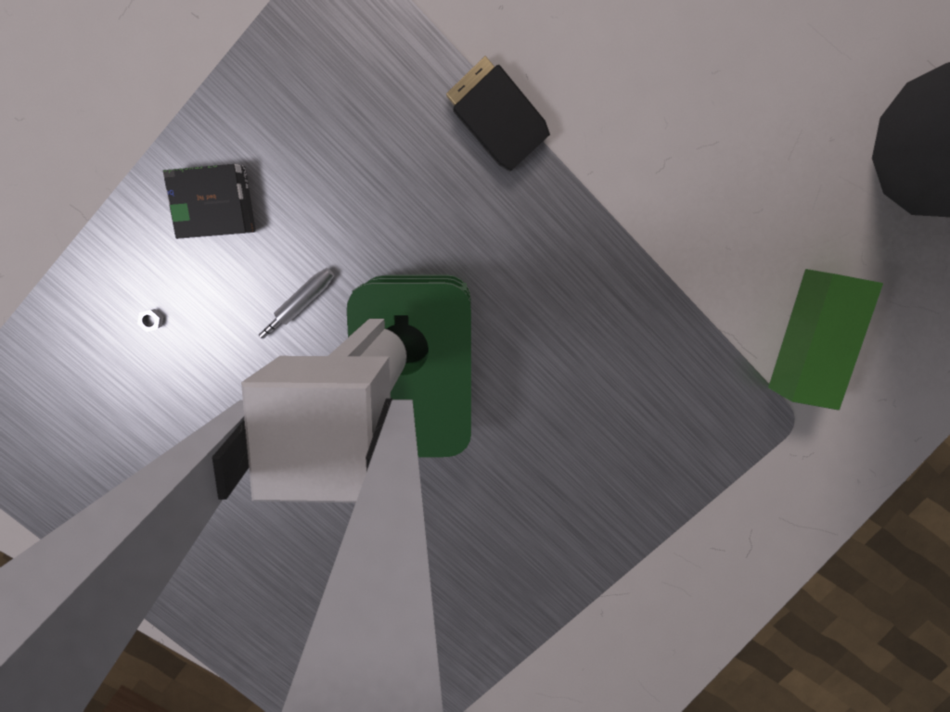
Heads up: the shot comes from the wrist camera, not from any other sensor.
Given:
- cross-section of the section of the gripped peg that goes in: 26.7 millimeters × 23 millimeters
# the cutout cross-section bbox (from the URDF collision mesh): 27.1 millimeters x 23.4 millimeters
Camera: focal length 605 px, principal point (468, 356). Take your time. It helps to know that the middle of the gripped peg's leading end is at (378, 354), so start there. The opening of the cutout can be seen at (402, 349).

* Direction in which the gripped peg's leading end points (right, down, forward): [0.04, -0.23, 0.97]
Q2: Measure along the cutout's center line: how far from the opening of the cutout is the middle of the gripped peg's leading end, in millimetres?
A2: Can't tell exactly when looking along the axis: about 1 to 29 mm. A look from the side would help.
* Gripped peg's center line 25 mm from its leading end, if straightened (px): (368, 370)
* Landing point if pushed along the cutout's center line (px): (384, 344)
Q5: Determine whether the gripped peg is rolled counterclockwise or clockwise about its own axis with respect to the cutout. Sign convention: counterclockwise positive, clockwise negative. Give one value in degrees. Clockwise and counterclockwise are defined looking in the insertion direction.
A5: -0.3
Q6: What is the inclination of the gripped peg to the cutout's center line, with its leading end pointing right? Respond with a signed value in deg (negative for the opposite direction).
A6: 2.1
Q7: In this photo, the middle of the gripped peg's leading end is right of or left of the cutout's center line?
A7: Left
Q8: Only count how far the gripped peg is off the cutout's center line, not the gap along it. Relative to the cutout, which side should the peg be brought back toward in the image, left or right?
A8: Right
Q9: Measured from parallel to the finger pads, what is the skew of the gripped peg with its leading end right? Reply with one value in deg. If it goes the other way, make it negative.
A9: 2.1
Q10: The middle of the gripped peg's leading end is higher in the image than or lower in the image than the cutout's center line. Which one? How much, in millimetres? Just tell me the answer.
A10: 2.2 mm higher
